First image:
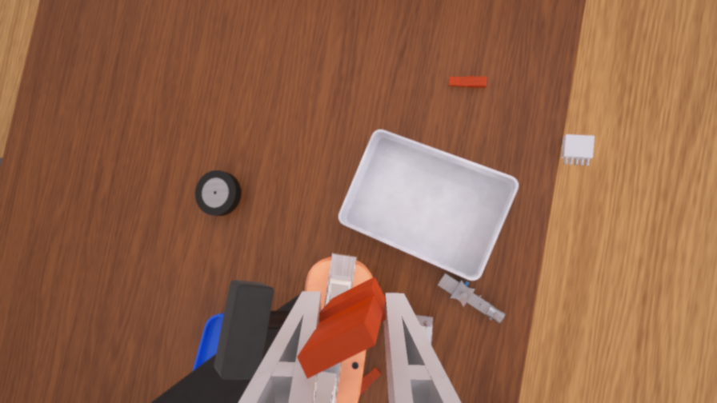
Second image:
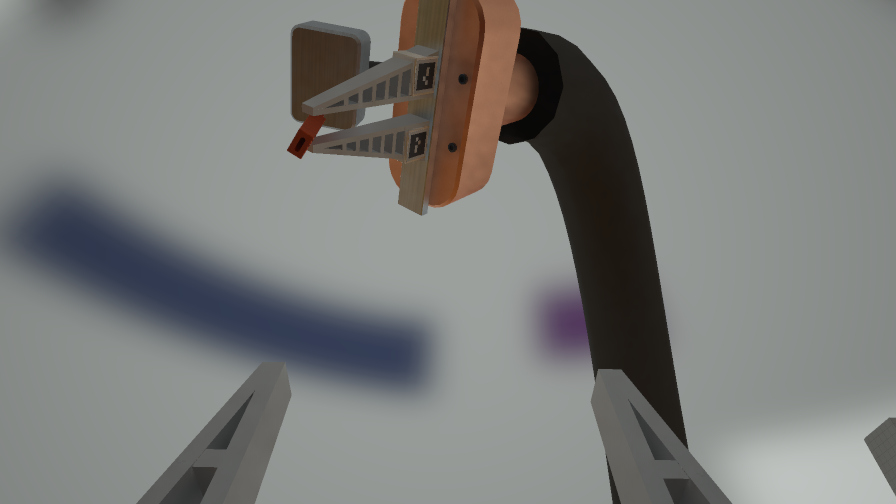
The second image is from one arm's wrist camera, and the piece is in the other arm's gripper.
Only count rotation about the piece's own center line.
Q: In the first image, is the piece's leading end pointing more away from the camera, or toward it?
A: away
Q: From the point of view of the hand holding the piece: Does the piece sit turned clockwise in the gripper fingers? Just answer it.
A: no
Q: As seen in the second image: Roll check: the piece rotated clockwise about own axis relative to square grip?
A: yes
